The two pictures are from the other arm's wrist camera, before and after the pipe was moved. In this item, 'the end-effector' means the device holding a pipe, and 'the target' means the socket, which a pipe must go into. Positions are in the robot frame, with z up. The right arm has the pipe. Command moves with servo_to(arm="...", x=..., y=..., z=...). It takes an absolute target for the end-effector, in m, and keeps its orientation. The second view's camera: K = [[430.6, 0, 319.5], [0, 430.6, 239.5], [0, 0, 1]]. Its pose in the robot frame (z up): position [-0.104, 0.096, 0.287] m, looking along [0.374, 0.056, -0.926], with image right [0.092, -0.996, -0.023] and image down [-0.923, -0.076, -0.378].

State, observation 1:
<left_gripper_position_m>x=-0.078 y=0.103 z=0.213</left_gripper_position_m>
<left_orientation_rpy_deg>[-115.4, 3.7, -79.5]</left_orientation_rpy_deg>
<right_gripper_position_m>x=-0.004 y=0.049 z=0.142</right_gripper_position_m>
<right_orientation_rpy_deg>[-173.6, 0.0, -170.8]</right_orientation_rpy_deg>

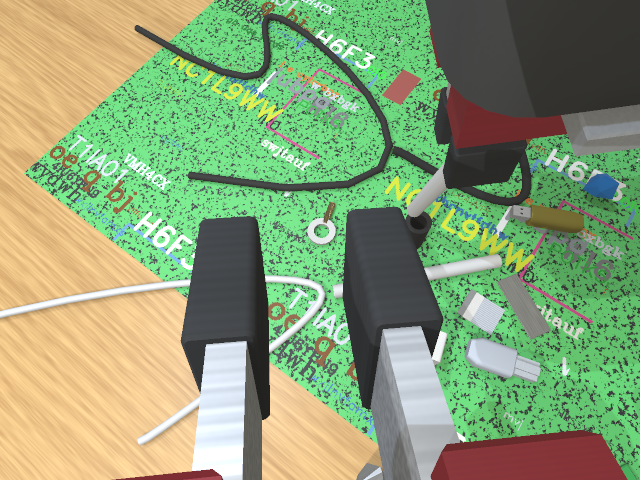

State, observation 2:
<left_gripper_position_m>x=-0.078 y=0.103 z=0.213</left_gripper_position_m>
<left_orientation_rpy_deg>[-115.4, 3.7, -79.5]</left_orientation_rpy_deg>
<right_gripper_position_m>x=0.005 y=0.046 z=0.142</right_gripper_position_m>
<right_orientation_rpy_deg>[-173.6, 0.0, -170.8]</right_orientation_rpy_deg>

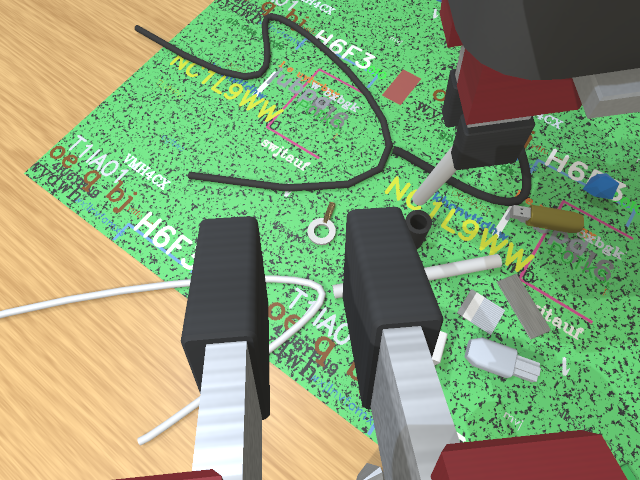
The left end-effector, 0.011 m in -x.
servo_to(arm="left", x=-0.089, y=0.103, z=0.213)
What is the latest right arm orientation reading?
[-173.6, 0.0, -170.8]
